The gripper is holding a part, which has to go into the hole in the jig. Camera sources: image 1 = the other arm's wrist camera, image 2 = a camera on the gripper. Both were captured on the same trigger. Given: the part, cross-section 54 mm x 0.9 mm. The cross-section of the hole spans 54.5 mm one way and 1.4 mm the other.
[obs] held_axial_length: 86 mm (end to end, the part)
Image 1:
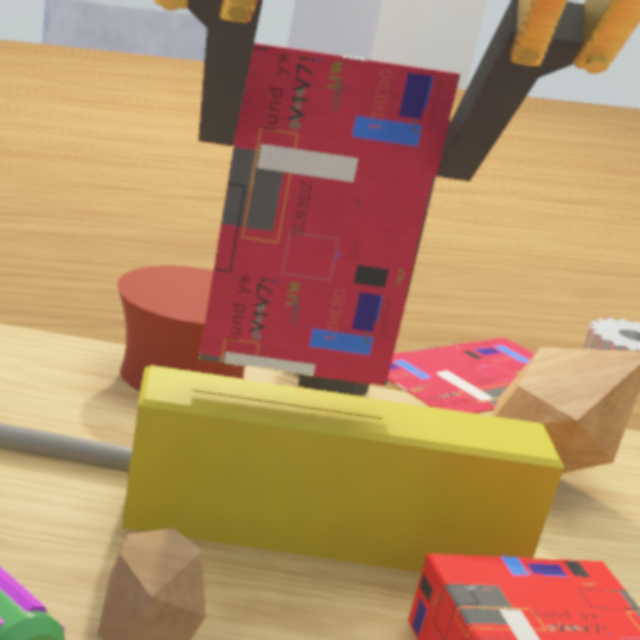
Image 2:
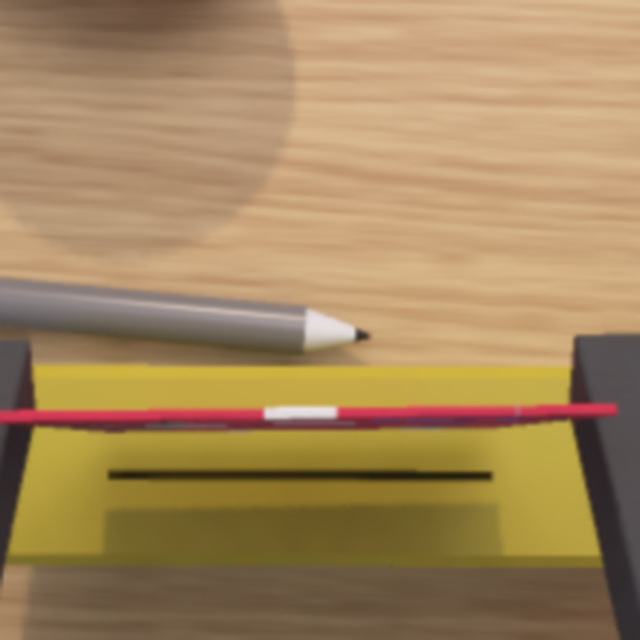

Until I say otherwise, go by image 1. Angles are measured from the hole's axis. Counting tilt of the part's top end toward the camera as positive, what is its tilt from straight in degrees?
-3°
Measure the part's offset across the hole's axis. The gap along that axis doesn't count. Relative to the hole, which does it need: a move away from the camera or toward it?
toward
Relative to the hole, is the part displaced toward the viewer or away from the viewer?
Away from the viewer
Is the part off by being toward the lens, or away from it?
Away from the lens, 6.5 mm.
